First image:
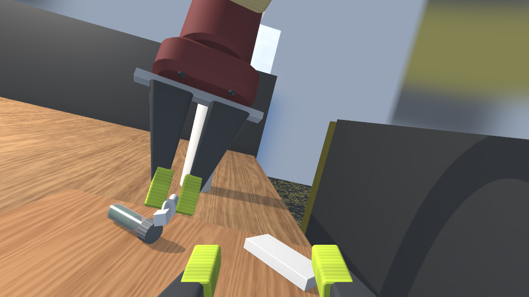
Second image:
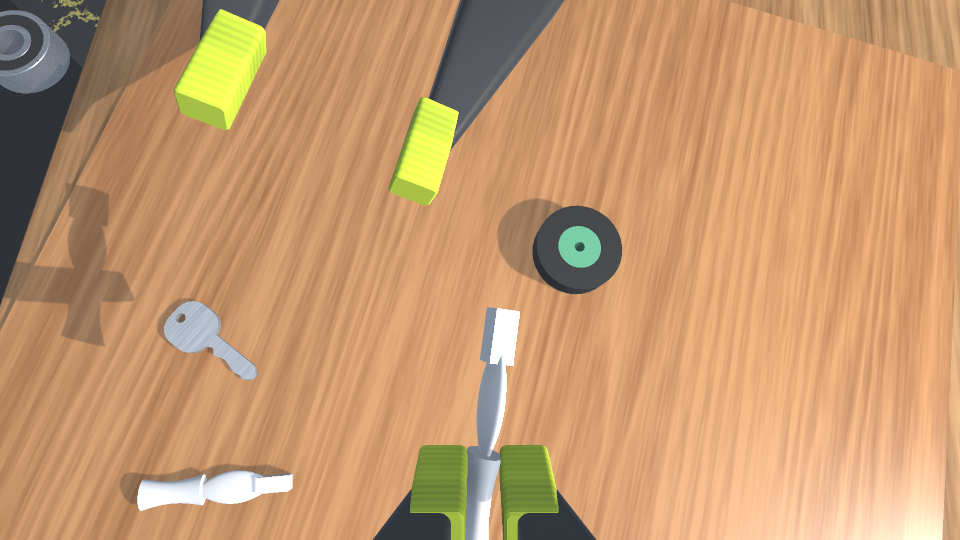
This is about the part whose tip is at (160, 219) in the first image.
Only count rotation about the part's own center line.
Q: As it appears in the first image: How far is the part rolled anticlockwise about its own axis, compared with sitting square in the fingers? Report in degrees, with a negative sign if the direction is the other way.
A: 22

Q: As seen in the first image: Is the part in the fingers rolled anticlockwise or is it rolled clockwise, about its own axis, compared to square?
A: Anticlockwise
